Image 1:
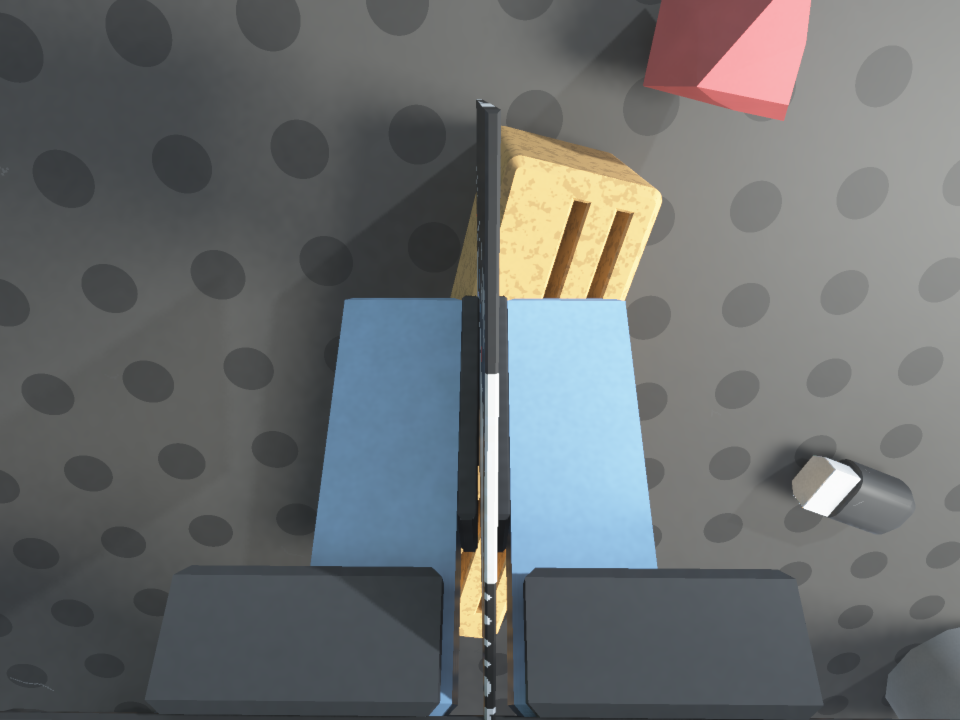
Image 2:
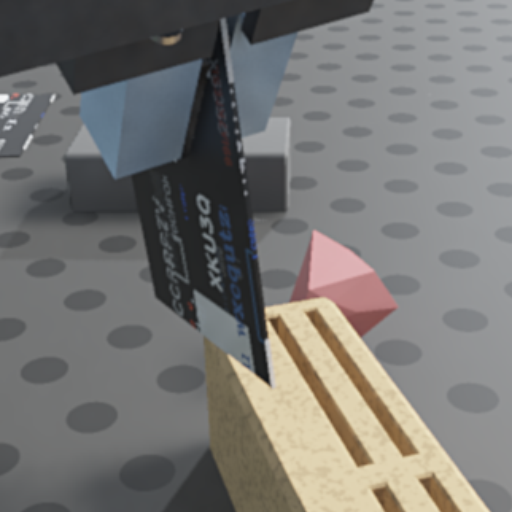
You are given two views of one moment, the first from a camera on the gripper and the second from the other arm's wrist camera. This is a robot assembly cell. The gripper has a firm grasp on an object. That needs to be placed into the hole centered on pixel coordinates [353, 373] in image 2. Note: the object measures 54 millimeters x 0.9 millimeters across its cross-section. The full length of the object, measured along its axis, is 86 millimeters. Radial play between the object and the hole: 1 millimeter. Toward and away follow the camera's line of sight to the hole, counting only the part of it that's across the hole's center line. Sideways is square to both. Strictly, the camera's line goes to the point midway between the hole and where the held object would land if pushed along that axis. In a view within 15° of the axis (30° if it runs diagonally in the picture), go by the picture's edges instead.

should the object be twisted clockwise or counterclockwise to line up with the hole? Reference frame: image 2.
clockwise
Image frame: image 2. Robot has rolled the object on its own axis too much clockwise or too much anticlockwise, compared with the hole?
anticlockwise
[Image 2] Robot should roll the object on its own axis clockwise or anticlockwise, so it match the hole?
clockwise
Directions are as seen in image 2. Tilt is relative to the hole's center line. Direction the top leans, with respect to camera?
Away from the camera.
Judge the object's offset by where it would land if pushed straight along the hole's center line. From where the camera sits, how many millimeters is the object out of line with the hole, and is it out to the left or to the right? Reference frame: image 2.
31 mm, to the left
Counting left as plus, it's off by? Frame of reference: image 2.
31 mm
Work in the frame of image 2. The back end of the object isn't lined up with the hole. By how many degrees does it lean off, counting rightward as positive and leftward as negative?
-6.1°
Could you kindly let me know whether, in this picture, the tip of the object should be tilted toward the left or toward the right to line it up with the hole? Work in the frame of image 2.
The tip should be tilted toward the left.
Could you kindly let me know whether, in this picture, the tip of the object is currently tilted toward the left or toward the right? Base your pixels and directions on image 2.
The tip is tilted toward the right.
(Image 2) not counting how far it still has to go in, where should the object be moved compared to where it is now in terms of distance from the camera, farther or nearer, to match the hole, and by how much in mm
nearer, 7 mm
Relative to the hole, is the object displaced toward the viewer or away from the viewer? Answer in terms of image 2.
Away from the viewer
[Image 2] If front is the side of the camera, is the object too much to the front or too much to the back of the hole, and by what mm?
Too much to the back, 7 mm.
